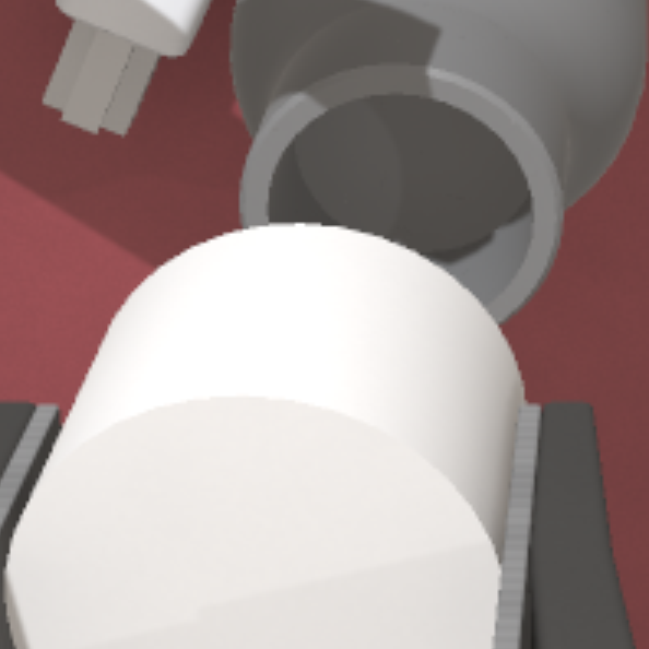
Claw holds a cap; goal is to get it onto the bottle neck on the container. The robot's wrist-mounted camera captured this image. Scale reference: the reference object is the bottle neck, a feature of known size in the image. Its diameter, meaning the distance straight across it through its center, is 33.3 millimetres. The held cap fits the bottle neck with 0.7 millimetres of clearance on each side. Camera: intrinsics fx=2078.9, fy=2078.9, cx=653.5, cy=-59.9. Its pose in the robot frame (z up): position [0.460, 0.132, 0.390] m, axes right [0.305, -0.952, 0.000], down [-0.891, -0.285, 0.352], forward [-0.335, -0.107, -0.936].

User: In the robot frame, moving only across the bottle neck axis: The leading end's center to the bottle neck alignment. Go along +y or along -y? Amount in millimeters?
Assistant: 3.4 mm -y
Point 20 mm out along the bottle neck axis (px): [376, 316]
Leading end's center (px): [310, 414]
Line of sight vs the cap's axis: 35°
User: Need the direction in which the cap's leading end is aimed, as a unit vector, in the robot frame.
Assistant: [0.00, 0.00, -1.00]
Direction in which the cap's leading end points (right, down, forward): [0.00, -0.35, 0.94]
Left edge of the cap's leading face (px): [96, 364]
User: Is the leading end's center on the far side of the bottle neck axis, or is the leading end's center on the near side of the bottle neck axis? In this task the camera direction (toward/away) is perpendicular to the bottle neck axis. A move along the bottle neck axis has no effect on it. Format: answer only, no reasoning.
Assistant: Far side
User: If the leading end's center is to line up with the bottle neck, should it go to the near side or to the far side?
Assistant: Near side
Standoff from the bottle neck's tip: 31.0 mm
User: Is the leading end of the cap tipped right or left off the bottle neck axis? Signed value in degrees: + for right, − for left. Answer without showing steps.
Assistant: 0
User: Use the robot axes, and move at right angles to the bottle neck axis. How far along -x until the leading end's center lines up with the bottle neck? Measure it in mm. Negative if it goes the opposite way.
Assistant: -4.7
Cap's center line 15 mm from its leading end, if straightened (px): [282, 517]
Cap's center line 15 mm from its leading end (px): [282, 517]
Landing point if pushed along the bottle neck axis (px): [357, 244]
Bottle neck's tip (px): [400, 214]
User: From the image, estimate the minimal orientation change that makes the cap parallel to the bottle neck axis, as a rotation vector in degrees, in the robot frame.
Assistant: [0, 0, 0]
